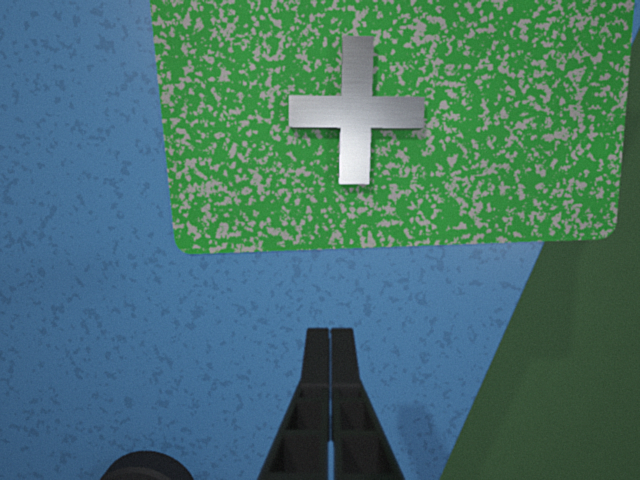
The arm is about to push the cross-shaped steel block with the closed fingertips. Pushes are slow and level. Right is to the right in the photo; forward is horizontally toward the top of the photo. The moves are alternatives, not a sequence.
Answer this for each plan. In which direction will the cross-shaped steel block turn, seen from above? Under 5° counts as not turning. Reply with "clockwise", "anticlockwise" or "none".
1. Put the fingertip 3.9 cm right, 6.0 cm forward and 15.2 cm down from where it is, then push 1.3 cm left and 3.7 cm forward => clockwise
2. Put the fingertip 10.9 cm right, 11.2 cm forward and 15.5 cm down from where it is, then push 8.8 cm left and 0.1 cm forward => none
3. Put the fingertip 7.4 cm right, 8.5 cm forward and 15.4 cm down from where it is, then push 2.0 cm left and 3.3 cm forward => anticlockwise
